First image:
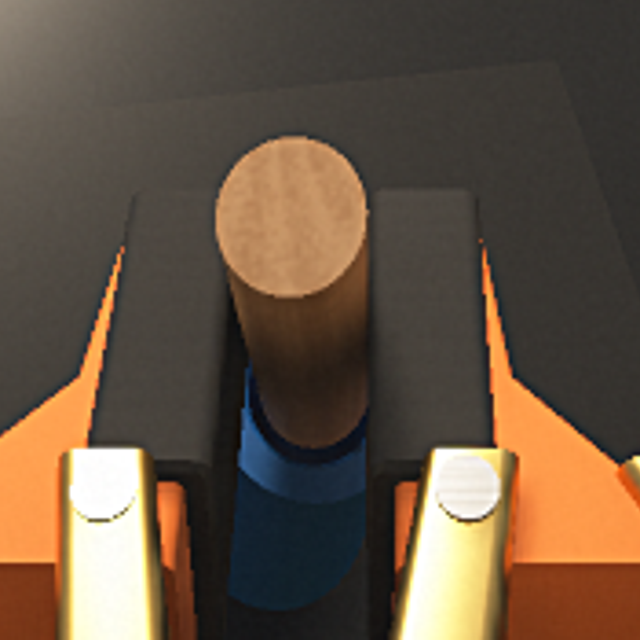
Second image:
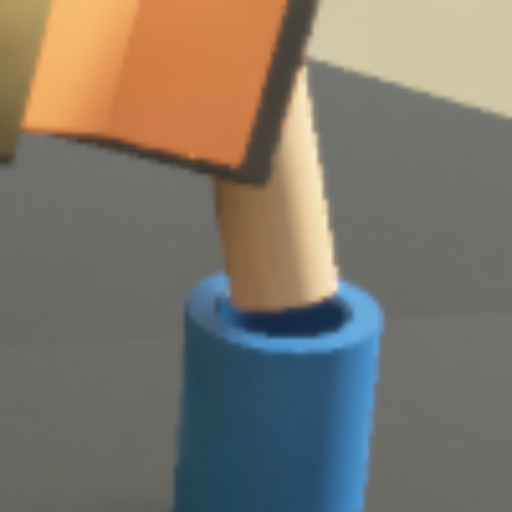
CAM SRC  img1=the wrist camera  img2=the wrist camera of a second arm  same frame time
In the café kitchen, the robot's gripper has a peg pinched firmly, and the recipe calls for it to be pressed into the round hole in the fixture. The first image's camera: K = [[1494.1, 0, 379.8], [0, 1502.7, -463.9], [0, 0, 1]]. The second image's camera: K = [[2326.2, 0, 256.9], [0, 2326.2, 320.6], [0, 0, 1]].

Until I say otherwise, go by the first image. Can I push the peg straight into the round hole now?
Not yet. Swing the peg's top 6 deg right and 15 deg to the far side, pivoting on its tip. Then guide it straight in.

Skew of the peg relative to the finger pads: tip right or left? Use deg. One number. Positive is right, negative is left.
0
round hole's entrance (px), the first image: x=313, y=390
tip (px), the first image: x=315, y=383
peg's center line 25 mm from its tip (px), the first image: x=305, y=316
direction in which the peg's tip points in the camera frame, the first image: [0.00, 0.66, 0.75]
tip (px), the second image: x=283, y=293
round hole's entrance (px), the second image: x=283, y=308
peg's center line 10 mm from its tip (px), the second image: x=268, y=200
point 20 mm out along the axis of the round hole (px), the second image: x=298, y=127
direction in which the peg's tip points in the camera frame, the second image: [0.16, 0.95, 0.28]
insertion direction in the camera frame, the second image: [-0.07, 0.90, 0.42]
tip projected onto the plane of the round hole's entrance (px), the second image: x=282, y=308
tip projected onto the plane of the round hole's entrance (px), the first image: x=312, y=391

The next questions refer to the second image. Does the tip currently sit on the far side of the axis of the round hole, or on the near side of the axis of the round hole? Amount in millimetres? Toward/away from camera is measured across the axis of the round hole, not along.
0 mm
